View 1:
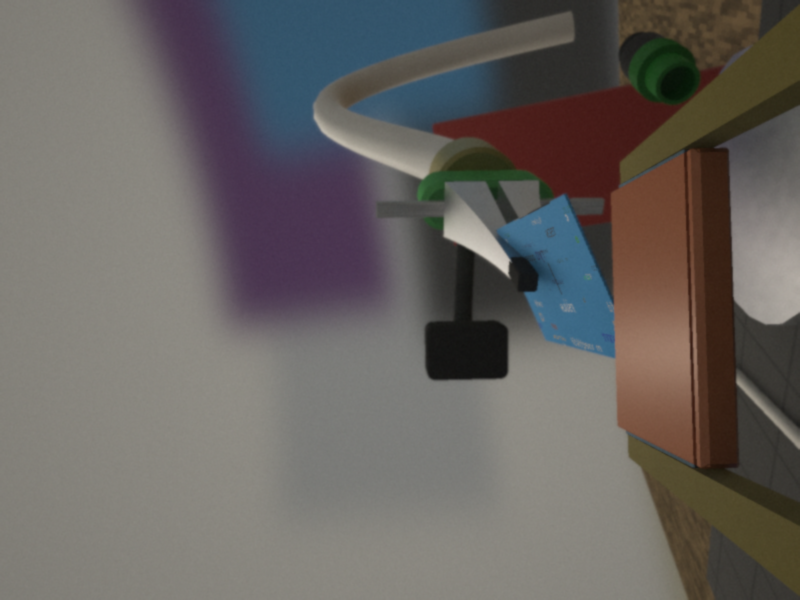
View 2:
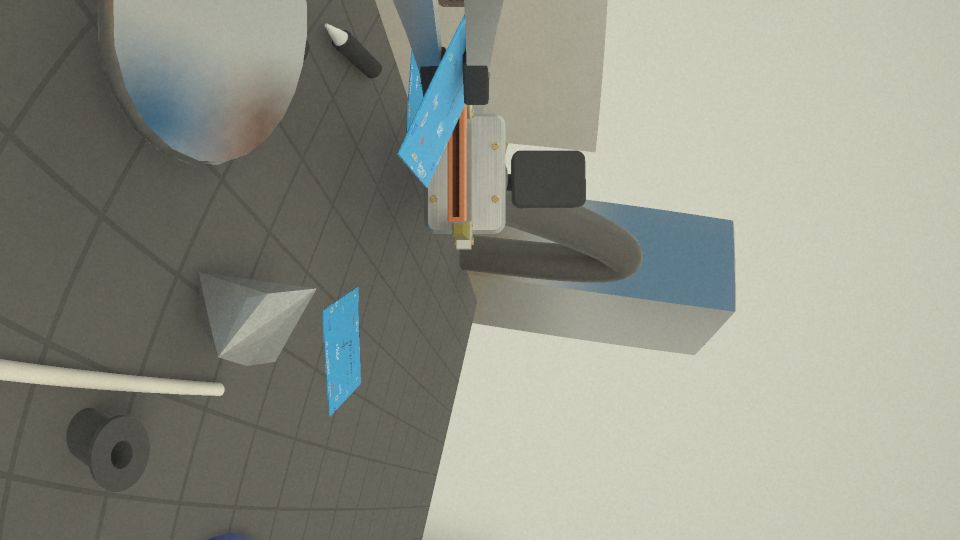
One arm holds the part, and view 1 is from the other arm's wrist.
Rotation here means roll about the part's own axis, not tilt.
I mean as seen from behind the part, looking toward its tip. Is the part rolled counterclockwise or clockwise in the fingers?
Clockwise
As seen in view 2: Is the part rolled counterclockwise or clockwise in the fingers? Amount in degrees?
Clockwise, 24 degrees
